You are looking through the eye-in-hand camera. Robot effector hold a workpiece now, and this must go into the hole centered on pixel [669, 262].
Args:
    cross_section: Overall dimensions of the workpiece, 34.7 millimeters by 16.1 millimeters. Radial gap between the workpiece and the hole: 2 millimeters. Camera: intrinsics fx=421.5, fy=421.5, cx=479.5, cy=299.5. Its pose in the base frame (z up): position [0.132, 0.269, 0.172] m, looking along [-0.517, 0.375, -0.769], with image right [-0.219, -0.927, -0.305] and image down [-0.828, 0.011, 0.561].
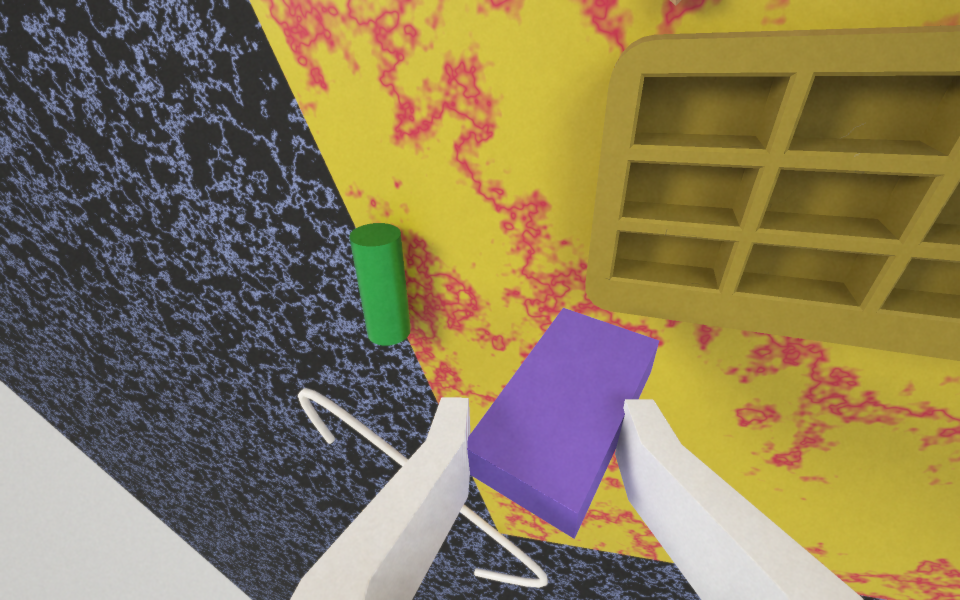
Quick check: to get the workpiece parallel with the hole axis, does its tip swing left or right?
Left
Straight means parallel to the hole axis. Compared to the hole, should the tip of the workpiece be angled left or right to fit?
Left.
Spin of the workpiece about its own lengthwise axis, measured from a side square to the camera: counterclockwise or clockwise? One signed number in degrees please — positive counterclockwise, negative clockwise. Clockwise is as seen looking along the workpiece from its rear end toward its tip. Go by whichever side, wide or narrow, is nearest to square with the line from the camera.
+15
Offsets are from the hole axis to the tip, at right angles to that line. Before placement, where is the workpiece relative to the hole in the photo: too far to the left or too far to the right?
It's too far to the left.
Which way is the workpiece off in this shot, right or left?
It's off to the left.
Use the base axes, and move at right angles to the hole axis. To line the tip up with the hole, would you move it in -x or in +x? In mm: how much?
+x, 15.3 mm
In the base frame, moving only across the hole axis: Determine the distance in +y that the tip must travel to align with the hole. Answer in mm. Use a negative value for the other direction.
-21.7
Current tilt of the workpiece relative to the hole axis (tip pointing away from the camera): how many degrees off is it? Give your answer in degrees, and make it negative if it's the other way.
-4
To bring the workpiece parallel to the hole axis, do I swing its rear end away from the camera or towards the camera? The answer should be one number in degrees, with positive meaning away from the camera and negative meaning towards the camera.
-4
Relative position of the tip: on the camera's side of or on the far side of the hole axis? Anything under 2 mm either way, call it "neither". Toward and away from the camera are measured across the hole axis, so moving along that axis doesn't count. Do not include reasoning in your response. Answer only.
Far side
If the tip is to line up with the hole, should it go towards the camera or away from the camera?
Towards
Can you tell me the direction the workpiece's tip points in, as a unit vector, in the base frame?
[0.06, -0.30, -0.95]
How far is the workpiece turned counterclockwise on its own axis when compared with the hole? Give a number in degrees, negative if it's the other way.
0
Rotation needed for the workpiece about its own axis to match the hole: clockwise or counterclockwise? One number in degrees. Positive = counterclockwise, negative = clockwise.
0
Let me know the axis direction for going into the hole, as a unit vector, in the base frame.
[0.00, 0.00, -1.00]
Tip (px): x=606, y=338
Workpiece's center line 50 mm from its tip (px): x=542, y=447
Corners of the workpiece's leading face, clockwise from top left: x=563, y=307, x=659, y=340, x=651, y=371, x=561, y=337
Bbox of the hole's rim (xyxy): [612, 232, 735, 291]
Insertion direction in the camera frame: [0.30, -0.56, 0.77]
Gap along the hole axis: 27.6 mm
